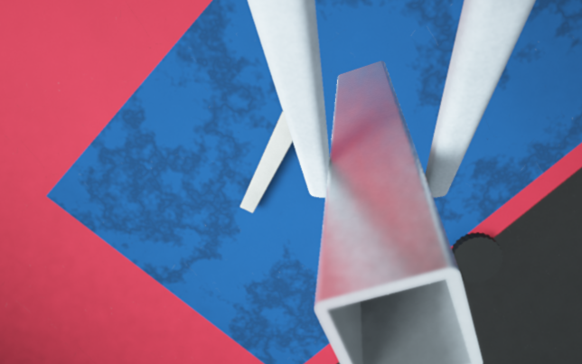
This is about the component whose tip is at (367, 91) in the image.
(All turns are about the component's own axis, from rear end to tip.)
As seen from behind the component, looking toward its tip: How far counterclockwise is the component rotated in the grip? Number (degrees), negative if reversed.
17.6

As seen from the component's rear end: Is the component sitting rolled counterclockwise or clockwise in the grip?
counterclockwise

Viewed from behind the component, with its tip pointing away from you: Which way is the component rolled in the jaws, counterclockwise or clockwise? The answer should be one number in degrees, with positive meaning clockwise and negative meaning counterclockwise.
-17.6
